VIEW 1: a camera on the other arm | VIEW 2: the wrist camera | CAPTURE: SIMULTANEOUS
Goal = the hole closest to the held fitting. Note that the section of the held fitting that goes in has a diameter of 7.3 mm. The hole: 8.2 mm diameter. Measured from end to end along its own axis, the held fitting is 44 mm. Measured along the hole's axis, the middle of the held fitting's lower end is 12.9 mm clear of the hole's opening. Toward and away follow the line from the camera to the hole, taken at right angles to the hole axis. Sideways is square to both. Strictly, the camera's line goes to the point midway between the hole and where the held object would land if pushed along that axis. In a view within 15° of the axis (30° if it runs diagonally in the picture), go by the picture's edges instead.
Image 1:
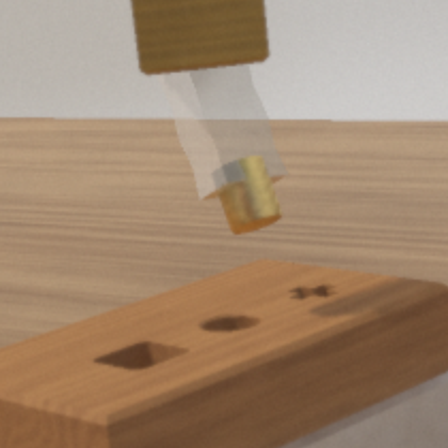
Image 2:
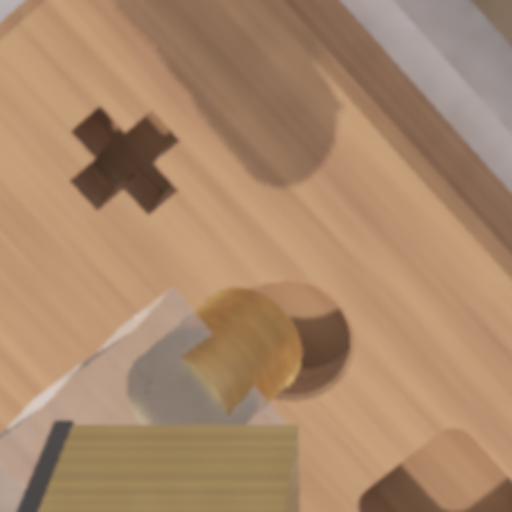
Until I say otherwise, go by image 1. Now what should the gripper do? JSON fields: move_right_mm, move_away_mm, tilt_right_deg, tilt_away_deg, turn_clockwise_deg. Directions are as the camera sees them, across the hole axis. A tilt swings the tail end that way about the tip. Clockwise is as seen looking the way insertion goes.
{"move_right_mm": -4.9, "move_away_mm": -0.4, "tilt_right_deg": 13, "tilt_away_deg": -24, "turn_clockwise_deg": 0}
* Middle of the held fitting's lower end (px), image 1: (257, 224)
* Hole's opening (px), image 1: (231, 322)
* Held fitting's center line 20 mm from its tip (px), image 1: (208, 85)
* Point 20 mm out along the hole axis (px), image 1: (214, 176)
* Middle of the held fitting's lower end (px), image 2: (253, 336)
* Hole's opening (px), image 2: (289, 339)
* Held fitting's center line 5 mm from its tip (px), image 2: (209, 376)
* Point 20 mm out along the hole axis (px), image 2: (239, 455)
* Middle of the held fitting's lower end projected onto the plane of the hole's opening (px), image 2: (285, 270)
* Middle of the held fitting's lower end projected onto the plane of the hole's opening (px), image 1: (267, 317)
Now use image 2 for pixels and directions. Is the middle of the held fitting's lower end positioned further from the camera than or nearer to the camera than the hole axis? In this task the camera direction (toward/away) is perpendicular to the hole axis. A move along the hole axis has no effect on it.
Nearer
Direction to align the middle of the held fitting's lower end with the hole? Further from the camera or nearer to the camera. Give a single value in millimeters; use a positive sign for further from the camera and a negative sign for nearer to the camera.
+4.4
